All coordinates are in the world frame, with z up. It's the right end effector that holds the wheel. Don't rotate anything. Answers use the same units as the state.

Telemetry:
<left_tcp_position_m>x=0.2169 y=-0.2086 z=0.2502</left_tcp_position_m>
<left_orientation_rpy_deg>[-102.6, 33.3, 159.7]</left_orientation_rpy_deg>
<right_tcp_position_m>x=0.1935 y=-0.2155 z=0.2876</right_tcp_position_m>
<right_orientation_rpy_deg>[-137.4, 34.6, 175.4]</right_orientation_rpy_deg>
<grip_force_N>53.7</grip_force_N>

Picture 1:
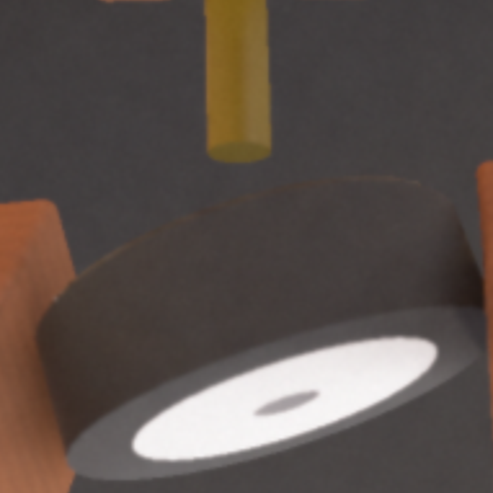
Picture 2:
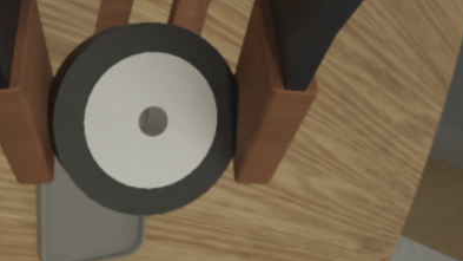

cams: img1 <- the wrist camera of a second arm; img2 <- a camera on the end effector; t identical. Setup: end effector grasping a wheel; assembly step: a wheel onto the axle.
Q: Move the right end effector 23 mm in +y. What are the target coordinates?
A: x=0.1935 y=-0.1925 z=0.2876
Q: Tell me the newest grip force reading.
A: 53.7 N
